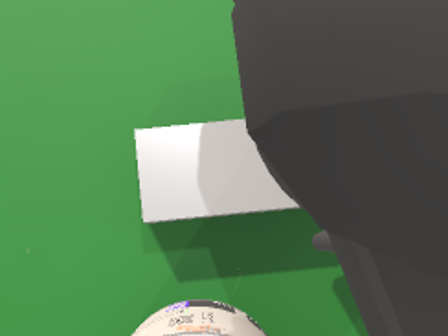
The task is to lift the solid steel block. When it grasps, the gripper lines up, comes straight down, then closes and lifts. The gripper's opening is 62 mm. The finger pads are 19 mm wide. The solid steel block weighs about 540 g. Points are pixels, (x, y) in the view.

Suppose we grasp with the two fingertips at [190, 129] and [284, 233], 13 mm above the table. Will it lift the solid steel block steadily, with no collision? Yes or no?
No
